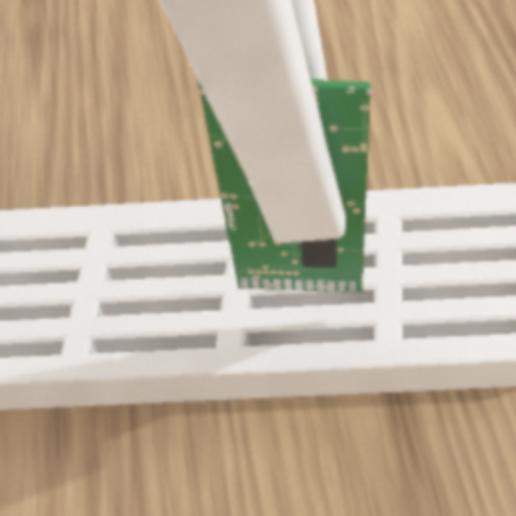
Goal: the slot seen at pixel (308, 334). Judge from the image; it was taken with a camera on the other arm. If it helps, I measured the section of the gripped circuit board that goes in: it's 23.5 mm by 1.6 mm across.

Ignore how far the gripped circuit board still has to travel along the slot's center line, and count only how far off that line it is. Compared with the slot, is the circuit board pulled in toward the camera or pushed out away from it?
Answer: Pushed out
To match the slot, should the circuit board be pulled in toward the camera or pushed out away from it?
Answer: Pulled in
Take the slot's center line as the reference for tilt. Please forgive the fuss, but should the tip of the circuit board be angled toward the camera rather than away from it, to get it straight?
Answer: Yes
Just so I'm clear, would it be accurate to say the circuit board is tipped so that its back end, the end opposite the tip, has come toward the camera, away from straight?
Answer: Yes
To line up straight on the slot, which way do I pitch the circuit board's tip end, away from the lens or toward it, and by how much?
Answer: Toward the lens, 7°
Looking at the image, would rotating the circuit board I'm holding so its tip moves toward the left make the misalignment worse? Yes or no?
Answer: Yes
